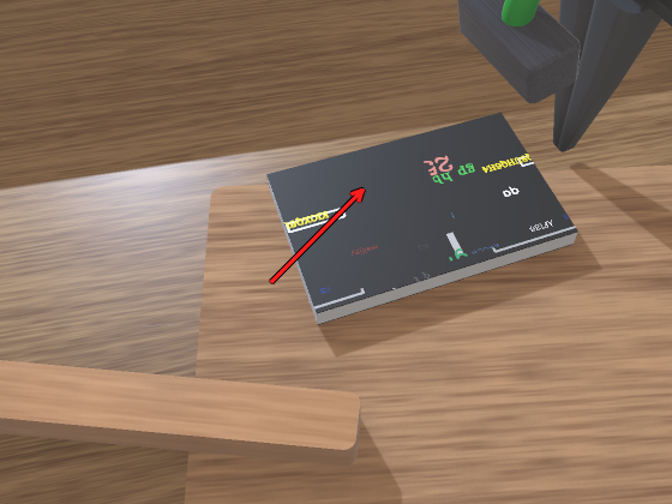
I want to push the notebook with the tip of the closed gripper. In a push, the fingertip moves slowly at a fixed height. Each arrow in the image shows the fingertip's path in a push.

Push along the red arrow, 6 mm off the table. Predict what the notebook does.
It slides, and turns clockwise by about 15° (seen from above).
